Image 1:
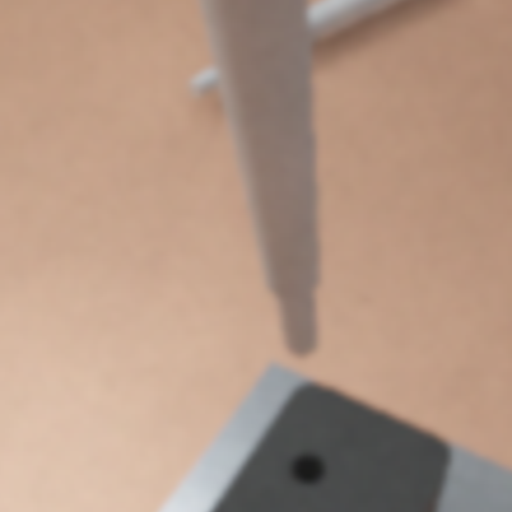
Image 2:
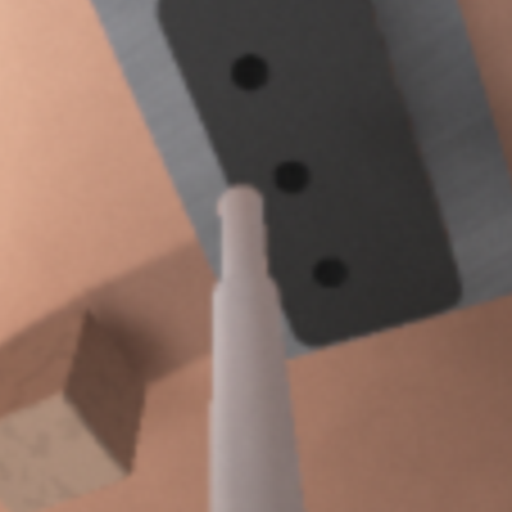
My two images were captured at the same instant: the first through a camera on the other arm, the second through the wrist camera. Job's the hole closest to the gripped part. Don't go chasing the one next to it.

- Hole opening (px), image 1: (308, 468)
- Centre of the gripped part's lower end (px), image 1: (301, 342)
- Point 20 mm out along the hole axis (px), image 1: (316, 374)
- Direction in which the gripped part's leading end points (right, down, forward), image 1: [0.12, 0.43, 0.89]
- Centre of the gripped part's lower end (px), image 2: (241, 201)
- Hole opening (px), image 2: (250, 73)
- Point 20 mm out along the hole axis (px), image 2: (244, 141)
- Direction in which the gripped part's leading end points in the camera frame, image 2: [-0.06, -0.65, 0.75]
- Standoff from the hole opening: 28.0 mm
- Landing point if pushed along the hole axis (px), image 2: (250, 94)
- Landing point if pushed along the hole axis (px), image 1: (292, 480)
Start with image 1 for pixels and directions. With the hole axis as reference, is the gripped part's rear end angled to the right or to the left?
Left
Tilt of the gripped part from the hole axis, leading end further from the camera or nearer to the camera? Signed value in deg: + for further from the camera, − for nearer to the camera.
10.9
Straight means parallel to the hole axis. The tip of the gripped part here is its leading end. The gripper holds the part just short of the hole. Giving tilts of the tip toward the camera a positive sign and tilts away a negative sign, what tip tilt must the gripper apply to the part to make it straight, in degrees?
+10.9°
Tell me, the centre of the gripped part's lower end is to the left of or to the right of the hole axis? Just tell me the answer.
Left
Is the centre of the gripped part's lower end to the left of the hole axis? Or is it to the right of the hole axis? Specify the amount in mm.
Left, 2.0 mm
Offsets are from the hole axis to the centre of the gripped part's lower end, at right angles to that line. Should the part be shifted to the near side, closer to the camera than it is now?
No
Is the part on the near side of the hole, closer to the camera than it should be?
Yes
